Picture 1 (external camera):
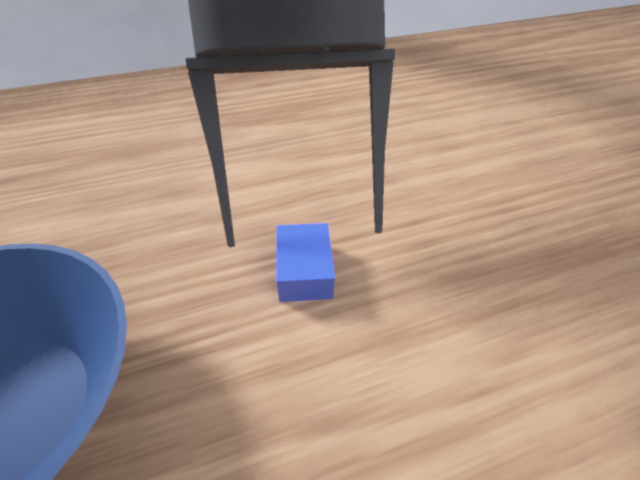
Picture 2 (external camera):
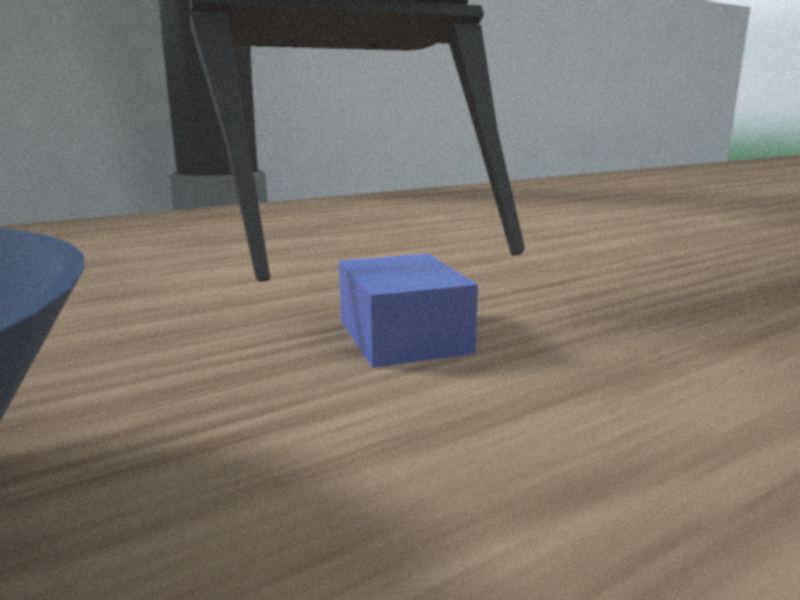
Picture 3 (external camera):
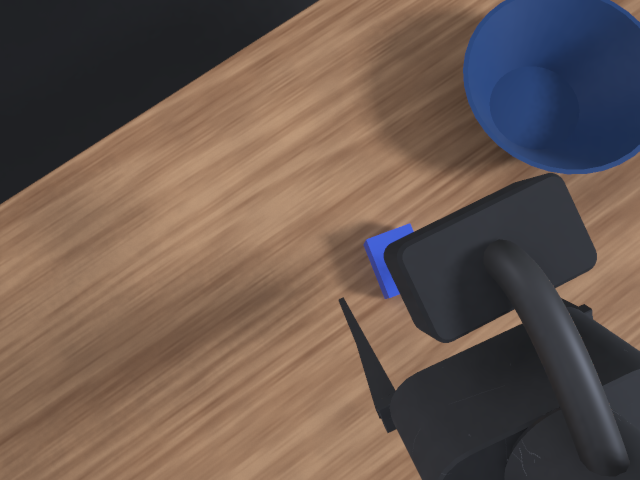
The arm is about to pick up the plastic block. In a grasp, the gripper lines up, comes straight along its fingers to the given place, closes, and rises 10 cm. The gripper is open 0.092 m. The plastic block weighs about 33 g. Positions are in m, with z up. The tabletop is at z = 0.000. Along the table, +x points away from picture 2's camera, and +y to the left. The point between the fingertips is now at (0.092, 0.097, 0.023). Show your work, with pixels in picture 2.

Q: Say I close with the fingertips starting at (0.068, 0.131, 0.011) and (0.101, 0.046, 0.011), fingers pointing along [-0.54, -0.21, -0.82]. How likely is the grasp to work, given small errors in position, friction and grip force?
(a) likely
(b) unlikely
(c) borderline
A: Open fingertips: (295, 321) and (538, 290)
Their height above the table: 0.011 m
Way in: clear.
The fingers overlap it by 0.017 m from their tips.
Width at the pads: 0.034 m
Once gripped, the pads press on it head-on.
Weight: about 33 g
Center of mass: (403, 304)
The pads can hold that.
Answer: a
